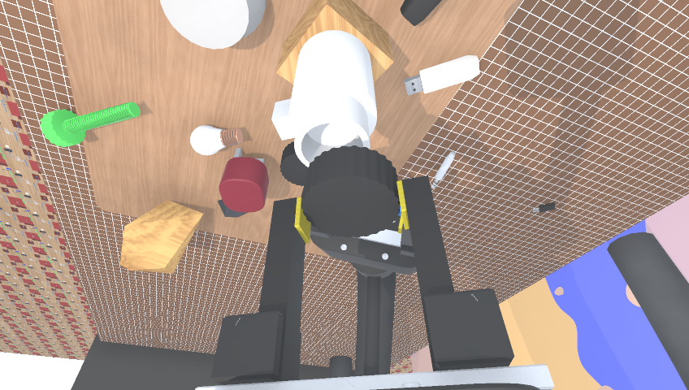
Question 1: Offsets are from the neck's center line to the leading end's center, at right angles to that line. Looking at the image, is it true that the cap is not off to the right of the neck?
No
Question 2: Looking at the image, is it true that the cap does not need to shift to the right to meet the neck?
Yes
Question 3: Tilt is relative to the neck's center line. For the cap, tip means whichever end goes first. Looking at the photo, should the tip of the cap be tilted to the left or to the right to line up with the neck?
To the left.
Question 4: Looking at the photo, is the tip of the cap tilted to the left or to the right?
To the right.
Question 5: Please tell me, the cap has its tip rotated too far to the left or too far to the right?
Too far to the right.
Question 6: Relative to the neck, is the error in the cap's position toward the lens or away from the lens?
Away from the lens
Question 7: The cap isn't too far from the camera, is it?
Yes, it is.
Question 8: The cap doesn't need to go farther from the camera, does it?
No, it doesn't.
